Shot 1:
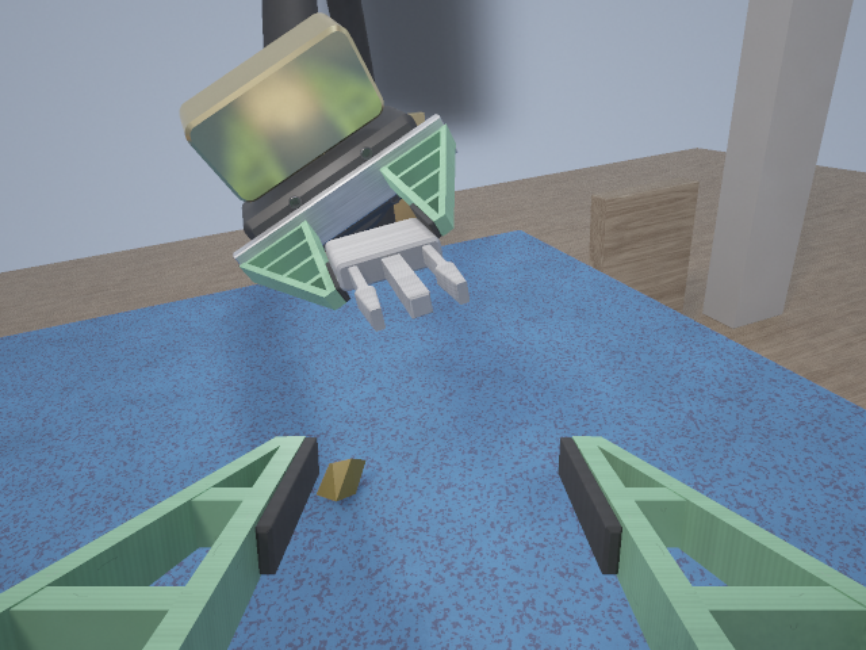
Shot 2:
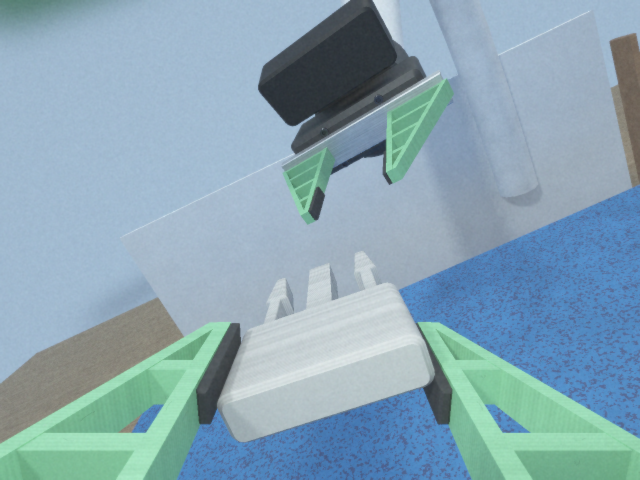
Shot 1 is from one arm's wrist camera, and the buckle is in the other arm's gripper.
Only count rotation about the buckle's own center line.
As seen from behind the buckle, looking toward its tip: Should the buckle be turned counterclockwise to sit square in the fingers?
No
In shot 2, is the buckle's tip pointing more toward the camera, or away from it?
Away
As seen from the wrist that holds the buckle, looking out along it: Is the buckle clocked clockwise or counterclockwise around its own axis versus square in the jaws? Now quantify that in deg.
20.0 deg counterclockwise
